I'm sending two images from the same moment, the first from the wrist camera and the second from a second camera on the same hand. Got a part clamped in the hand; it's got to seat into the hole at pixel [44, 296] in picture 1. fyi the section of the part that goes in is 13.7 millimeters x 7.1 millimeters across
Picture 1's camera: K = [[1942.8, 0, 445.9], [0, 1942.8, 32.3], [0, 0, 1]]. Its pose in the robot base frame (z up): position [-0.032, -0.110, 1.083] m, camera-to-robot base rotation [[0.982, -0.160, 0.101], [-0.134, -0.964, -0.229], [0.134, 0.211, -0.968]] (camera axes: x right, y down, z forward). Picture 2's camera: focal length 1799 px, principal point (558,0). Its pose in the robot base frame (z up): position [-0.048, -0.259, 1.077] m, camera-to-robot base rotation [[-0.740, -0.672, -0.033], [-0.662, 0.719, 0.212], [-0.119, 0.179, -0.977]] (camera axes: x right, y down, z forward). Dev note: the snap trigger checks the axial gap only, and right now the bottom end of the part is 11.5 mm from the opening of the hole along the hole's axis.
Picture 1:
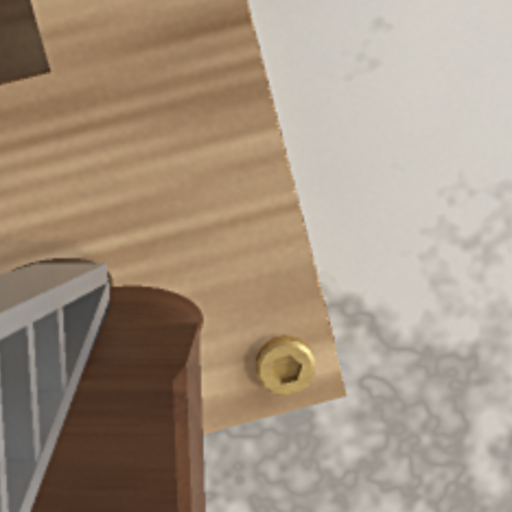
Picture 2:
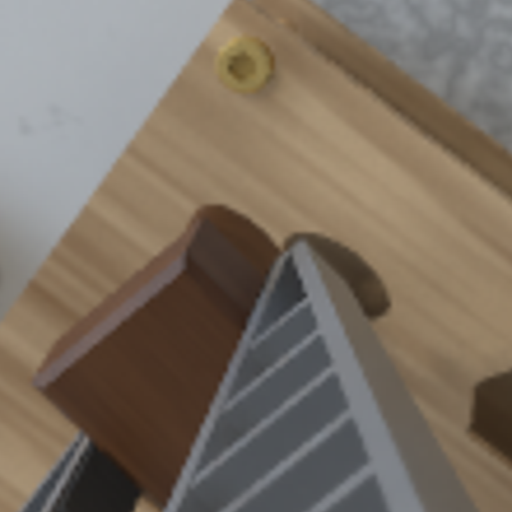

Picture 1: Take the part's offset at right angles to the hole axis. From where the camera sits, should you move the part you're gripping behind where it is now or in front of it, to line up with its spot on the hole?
Behind

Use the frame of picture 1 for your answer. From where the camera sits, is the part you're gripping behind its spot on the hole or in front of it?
In front

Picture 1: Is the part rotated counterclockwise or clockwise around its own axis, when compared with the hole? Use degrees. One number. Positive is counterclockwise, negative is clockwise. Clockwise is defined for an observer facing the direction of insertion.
-13

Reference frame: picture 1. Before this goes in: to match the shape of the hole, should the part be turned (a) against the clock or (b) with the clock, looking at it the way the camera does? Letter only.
a

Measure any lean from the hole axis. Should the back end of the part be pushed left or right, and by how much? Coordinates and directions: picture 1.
Right, 7°

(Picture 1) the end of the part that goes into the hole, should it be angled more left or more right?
left

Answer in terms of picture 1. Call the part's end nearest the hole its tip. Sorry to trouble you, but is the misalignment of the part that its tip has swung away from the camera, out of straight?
No

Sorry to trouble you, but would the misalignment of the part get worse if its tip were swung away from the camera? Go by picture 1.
No

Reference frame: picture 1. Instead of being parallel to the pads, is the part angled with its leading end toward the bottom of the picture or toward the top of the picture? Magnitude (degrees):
0°
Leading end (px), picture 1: (134,319)
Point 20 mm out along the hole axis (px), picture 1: (30,369)
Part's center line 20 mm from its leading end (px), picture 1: (99,408)
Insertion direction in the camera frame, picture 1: [-0.13, -0.21, 0.97]
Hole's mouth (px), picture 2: (335,278)
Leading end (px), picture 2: (242,253)
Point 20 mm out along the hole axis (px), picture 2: (288,342)
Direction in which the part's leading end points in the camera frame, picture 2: [0.00, -0.25, 0.97]
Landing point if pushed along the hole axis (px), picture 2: (272,221)
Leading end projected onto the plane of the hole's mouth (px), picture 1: (136,280)

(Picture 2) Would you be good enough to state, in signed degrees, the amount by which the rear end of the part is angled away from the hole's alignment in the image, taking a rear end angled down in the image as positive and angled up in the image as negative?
+4°

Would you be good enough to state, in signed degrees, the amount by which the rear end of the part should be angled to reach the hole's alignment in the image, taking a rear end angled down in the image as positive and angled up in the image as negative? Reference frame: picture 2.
-4°

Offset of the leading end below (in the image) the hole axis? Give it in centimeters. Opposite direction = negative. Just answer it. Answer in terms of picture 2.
-0.64

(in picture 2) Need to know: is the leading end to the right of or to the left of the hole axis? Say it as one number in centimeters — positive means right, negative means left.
-0.72
